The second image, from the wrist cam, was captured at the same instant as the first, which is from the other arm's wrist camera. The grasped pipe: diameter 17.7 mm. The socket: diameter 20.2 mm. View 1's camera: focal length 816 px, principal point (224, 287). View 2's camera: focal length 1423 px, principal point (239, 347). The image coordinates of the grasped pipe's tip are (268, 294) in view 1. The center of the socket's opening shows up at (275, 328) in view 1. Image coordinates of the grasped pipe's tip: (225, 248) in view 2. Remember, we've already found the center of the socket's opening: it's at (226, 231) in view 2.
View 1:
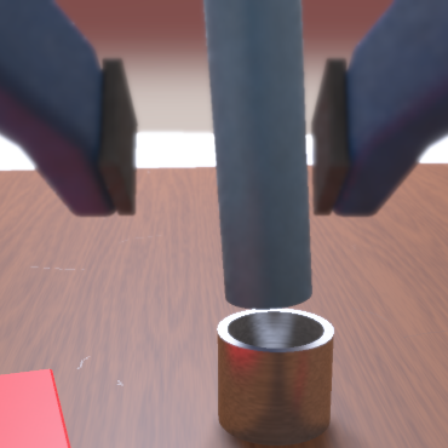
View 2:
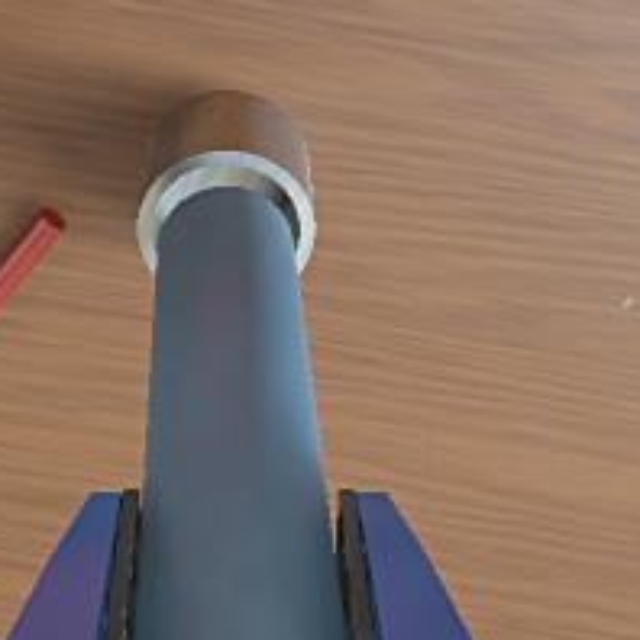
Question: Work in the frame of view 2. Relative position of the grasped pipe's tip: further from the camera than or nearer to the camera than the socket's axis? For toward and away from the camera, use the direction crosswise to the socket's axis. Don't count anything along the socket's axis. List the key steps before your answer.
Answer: View 2: tip at (225, 248), socket at (226, 231)
View 1: tip at (268, 294), socket at (275, 328)
Let g be the gap along the axis, d the offset away from view 2's camera, and s the offset to the right in view 2
s ≈ -0.1 mm
In view 2 it looks 2.2 mm out along the axis: 0.47 g + 0.88 d = 2.2
In view 1 it looks 6.9 mm out along the axis: 0.93 g + 0.11 d + 0.36 s = 6.9
Solving: g = 7.6 mm, d = -1.6 mm
Answer: nearer
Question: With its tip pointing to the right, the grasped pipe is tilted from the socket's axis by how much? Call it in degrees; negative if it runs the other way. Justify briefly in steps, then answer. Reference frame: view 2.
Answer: Tip at (225, 248)
50 mm back along its center line: (233, 462)
If it were straight, that would be at (220, 487)
The difference has a component of 12.4 px to the right
At about 9.97 px/mm, that's 12.4 / 9.97 = 1.2 mm
Its rear end leans asin(1.2 / 50) = 1° that way, so its tip points to the left
Answer: -1
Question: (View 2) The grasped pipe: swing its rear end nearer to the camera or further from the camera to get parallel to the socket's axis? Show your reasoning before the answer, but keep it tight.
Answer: If it were straight, the grasped pipe would be seen about 29° from end-on
It's seen about 25° from end-on
Its rear end leans 29 - 25 = 4° nearer to the camera, so its tip points further from the camera
Answer: further
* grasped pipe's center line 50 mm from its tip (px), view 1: (254, 38)
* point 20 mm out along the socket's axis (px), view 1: (277, 235)
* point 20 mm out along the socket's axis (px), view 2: (224, 307)
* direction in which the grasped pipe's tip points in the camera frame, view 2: [-0.02, -0.49, 0.87]
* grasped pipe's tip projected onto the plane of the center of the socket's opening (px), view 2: (225, 221)
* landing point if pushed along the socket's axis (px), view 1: (268, 329)
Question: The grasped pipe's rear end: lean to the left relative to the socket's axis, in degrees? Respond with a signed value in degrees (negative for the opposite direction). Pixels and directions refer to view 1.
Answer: 4
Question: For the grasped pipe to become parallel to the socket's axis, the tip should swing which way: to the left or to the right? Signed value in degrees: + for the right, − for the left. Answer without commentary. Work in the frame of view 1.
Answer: -4
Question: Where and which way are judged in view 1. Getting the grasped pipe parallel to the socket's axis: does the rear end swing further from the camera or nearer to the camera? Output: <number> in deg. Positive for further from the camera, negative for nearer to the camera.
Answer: 0
